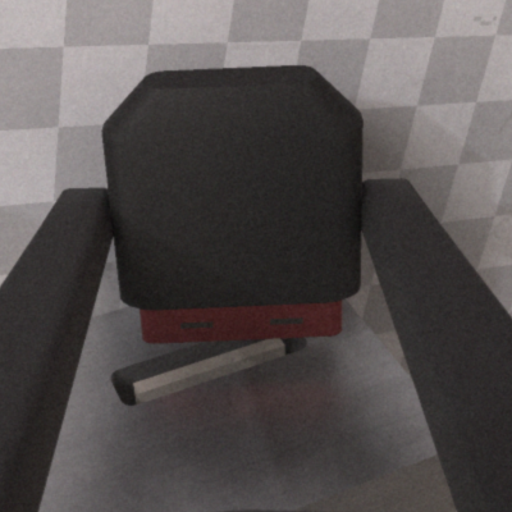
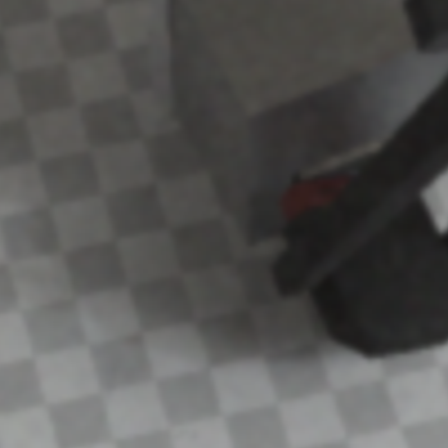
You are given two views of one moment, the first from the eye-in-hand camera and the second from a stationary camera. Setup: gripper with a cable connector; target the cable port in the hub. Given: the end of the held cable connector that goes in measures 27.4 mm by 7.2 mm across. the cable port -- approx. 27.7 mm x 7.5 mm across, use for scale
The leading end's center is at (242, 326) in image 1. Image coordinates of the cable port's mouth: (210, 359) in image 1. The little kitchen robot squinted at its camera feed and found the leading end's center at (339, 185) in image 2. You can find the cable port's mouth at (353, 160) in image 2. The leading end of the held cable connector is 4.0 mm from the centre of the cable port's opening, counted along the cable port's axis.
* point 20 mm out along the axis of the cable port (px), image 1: (203, 244)
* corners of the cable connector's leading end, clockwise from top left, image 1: (145, 315), (338, 307), (343, 336), (141, 345)
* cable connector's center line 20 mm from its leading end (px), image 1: (235, 197)
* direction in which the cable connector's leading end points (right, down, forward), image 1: [0.04, 0.89, 0.46]
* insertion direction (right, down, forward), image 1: [0.03, 0.82, 0.57]
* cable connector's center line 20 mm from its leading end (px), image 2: (380, 272)
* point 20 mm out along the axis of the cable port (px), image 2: (398, 238)
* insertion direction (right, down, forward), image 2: [-0.44, -0.85, 0.29]
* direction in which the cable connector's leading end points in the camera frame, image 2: [-0.39, -0.90, 0.18]
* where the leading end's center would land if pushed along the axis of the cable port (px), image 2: (330, 170)
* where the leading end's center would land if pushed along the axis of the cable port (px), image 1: (242, 347)
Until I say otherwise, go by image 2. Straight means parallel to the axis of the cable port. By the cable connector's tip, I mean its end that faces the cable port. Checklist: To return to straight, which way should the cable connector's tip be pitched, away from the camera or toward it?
The tip should be pitched 6° away from the camera.
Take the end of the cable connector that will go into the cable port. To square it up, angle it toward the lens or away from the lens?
Away from the lens
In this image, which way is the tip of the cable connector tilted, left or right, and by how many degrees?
Right, 5 degrees
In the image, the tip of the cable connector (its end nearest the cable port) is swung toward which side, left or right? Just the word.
right
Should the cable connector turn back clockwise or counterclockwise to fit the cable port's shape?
counterclockwise
